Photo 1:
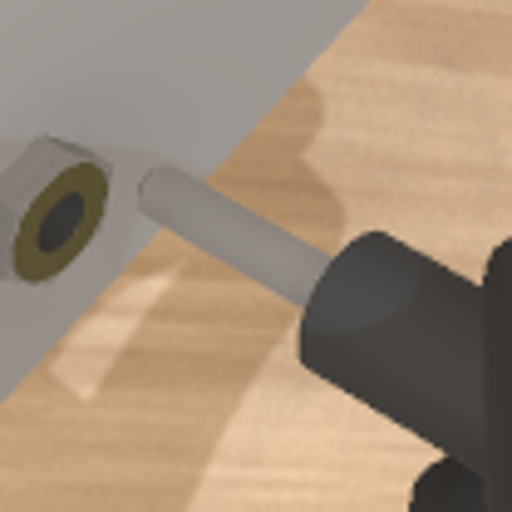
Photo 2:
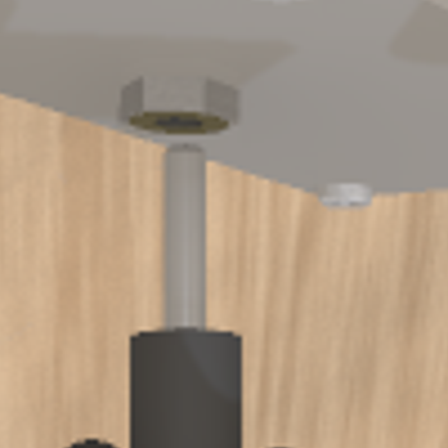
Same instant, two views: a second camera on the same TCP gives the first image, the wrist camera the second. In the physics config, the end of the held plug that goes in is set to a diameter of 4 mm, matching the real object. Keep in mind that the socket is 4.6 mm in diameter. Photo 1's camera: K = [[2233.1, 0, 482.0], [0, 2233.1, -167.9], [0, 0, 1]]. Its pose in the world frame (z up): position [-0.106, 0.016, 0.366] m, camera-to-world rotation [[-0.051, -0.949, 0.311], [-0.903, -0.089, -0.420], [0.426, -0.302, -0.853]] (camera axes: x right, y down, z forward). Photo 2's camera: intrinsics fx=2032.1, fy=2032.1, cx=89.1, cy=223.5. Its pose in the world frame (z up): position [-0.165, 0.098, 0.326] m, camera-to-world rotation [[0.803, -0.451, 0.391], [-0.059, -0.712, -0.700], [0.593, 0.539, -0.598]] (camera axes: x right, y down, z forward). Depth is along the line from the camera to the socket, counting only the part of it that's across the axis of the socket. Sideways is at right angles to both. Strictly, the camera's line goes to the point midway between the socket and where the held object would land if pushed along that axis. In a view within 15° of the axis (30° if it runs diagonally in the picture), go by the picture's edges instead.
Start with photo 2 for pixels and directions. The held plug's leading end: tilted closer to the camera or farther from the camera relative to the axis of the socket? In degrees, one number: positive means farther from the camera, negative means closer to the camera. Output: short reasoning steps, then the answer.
If it were straight, the held plug would be seen about 78° from end-on
It's seen about 76° from end-on
Its rear end leans 78 - 76 = 2° closer to the camera, so its leading end points farther from the camera
Final answer: 2

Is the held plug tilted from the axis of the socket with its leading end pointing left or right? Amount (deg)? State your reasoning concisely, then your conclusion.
Leading end at [185, 147]
20 mm back along its center line: [185, 358]
If it were straight, that would be at [176, 359]
The difference has a component of 9.3 px right
At about 10.84 px/mm, that's 9.3 / 10.84 = 0.9 mm
Its rear end leans asin(0.9 / 20) = 3° that way, so its leading end points left
Final answer: left, 3°

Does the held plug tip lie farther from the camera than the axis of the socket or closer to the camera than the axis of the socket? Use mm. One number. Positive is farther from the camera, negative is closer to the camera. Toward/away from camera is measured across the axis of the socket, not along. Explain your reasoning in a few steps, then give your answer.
Photo 2: leading end at [185, 147], socket at [178, 122]
Photo 1: leading end at [150, 185], socket at [60, 222]
Let g be the gap along the axis, d the offset away from photo 2's camera, and s the offset to the right in photo 2
s ≈ 0.7 mm
In photo 2 it looks 2.4 mm out along the axis: 0.98 g + 0.22 d = 2.4
In photo 1 it looks -5.5 mm across the axis (down is positive): -0.56 d - 0.83 s = -5.5
Solving: g = 0.5 mm, d = 8.8 mm
Final answer: 8.8
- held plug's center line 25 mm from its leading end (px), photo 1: [429, 348]
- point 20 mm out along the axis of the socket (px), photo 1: [287, 368]
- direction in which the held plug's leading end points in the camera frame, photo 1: [-0.80, -0.35, 0.48]
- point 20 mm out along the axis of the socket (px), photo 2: [169, 343]
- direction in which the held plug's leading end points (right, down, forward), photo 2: [0.01, -0.98, 0.20]
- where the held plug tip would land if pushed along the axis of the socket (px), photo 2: [185, 143]
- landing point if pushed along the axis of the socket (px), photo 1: [146, 183]

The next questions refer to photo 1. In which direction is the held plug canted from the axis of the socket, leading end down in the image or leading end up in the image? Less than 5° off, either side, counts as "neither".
neither
